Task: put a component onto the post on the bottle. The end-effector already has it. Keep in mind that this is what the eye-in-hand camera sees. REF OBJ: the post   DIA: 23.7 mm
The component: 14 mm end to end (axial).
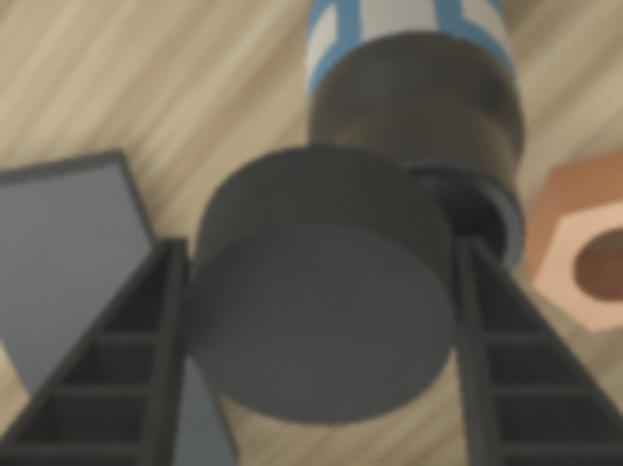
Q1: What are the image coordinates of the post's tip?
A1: [426, 243]
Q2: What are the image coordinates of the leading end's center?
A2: [324, 248]
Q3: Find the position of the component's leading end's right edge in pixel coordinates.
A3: [451, 244]
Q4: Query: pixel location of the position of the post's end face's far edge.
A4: [427, 314]
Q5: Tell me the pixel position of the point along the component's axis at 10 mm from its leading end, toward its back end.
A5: [320, 304]
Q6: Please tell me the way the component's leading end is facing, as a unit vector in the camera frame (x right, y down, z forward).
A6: [0.05, -0.64, 0.77]
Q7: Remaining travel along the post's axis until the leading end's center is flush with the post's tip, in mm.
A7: 2.1 mm
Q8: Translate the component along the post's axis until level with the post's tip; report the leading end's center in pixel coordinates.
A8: [324, 236]
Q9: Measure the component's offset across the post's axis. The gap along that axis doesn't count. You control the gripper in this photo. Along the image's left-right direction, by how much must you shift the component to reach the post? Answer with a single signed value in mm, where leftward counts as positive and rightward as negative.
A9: -12.1 mm
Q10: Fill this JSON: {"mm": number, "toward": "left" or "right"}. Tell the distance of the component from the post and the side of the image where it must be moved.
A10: {"mm": 12.1, "toward": "right"}
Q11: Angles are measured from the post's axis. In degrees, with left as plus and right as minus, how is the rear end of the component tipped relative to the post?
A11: +3°
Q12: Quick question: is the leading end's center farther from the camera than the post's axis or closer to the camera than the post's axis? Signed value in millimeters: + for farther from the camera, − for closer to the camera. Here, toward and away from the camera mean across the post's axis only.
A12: -1.9
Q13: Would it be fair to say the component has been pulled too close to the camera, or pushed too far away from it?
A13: pulled
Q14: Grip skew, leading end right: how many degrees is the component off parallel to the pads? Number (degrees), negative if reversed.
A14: +3
